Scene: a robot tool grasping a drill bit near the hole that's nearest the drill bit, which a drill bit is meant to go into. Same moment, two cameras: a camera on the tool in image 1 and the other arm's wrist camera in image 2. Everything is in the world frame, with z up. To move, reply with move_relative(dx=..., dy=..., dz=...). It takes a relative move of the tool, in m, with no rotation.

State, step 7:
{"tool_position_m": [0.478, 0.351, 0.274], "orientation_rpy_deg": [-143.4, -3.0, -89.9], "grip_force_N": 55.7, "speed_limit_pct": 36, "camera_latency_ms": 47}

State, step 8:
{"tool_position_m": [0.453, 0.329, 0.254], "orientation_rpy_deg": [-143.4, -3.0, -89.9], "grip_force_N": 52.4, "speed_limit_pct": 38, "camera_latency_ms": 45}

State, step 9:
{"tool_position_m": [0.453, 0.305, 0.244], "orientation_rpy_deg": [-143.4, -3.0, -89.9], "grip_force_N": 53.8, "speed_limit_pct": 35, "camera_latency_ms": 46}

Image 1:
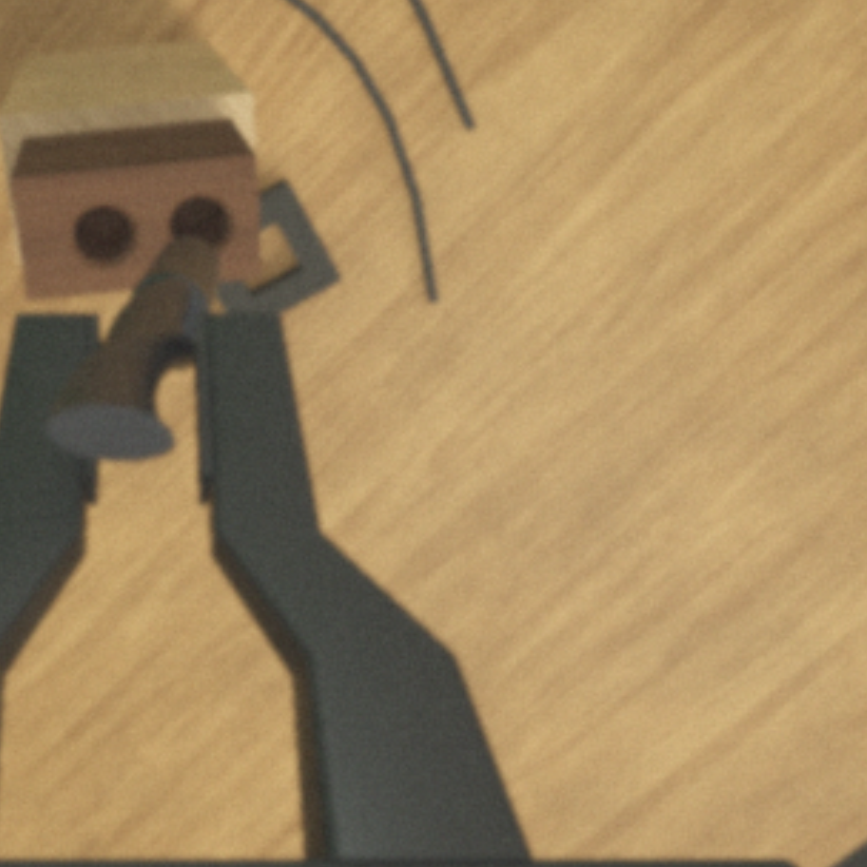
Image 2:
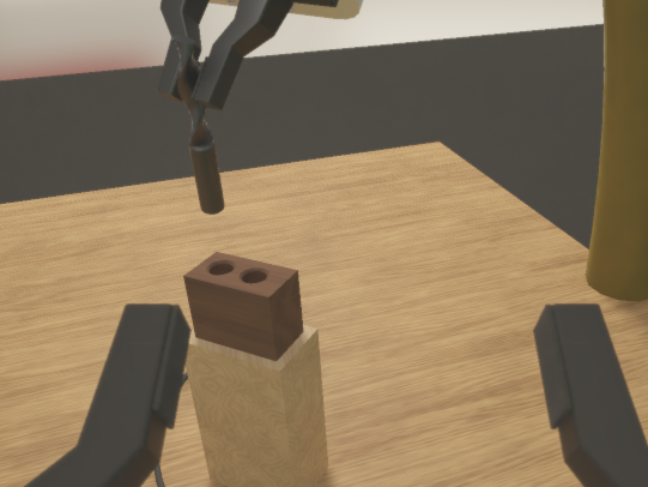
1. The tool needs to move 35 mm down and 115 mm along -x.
move_relative(dx=-0.115, dy=0.000, dz=-0.035)
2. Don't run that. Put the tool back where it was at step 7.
move_relative(dx=0.025, dy=0.046, dz=0.030)
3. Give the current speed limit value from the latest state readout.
35%
